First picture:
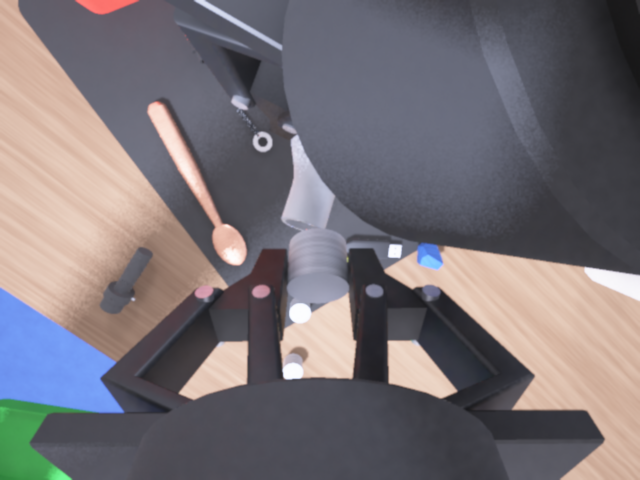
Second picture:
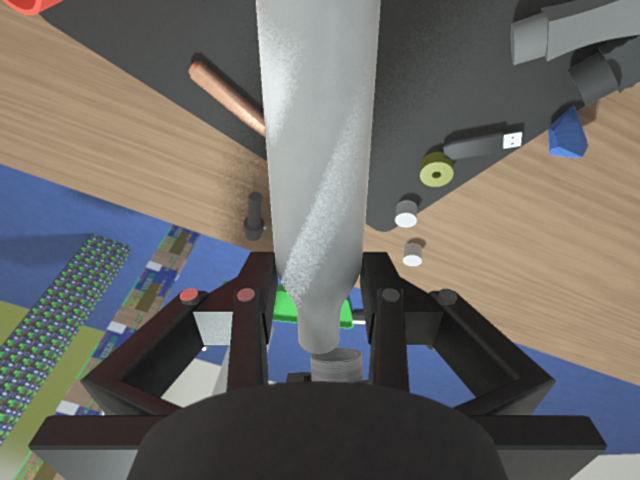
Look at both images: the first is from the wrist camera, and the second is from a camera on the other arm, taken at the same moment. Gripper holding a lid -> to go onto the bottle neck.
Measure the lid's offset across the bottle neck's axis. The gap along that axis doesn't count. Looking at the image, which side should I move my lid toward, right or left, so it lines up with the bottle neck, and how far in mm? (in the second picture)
Left, 6.7 mm

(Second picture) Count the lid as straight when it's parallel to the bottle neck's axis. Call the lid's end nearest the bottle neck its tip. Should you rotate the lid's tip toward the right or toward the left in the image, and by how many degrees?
Toward the right, 4°

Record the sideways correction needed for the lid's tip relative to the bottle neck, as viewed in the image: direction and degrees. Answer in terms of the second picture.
Right, 4°

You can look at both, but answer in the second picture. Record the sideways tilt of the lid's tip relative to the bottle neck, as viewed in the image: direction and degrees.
Left, 4°

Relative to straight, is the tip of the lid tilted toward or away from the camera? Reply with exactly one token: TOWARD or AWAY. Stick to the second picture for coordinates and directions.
AWAY

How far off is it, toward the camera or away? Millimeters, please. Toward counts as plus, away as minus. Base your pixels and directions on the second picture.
+2.9 mm

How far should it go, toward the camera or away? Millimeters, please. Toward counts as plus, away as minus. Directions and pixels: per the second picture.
-2.9 mm

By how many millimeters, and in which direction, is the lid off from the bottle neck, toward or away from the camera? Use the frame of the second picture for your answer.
2.9 mm toward the camera
